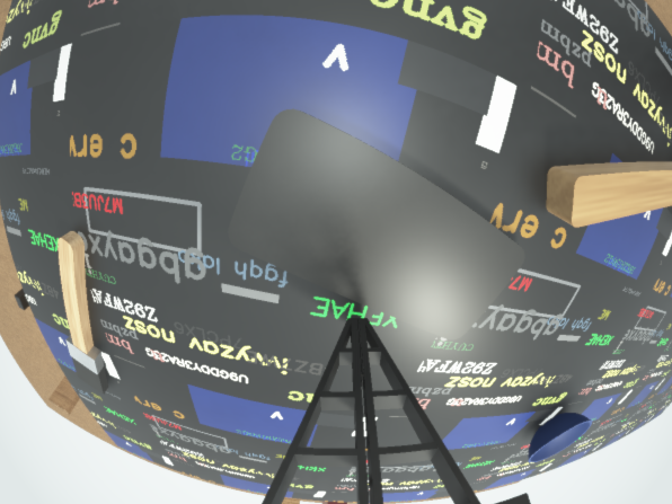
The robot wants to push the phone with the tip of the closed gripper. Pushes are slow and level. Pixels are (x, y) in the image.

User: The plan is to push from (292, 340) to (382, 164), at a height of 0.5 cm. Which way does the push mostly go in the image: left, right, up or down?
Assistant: up

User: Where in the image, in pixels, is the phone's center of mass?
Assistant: (390, 243)

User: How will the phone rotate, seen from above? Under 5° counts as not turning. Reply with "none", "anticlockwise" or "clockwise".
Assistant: clockwise
